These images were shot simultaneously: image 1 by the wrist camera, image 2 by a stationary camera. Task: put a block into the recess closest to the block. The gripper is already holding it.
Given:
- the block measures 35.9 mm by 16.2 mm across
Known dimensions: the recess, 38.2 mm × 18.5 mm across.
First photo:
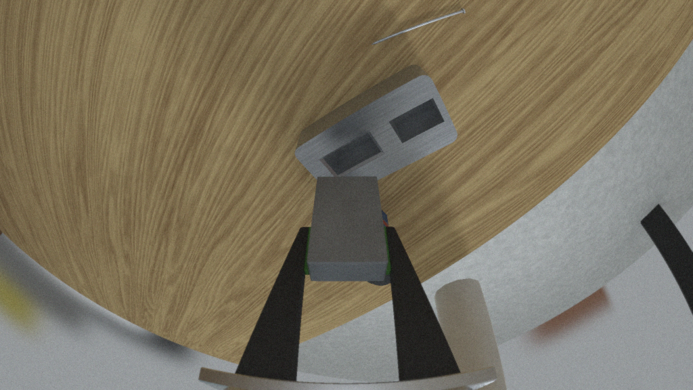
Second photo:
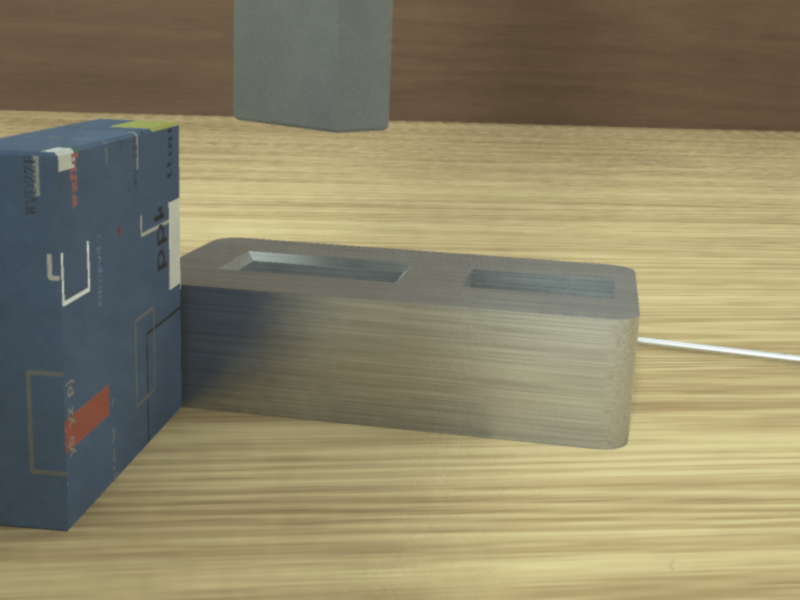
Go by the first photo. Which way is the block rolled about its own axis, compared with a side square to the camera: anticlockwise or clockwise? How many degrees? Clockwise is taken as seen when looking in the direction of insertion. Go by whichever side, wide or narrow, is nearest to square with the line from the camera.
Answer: 0 deg
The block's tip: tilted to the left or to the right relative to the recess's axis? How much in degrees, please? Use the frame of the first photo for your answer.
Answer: 0 deg
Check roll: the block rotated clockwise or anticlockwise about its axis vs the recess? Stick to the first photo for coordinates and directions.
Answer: clockwise
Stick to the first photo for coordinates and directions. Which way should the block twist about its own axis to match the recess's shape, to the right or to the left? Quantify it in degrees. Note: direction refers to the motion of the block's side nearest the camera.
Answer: left, 33 deg
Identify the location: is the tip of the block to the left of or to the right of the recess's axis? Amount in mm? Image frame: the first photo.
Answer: left, 3.5 mm
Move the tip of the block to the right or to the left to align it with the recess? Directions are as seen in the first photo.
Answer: right
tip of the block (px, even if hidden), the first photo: (347, 186)
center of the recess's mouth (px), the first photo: (351, 156)
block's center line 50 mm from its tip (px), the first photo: (347, 250)
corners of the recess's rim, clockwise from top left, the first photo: (322, 159), (368, 134), (381, 153), (337, 176)
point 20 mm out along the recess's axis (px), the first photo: (352, 172)
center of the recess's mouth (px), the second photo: (318, 266)
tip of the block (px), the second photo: (309, 125)
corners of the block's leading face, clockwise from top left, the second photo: (238, 120), (285, 118), (383, 130), (336, 132)
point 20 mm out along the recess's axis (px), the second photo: (320, 182)
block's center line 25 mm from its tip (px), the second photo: (311, 14)
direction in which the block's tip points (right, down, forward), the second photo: [-0.04, 0.97, 0.24]
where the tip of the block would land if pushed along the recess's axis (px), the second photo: (306, 263)
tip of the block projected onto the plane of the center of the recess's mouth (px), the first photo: (347, 157)
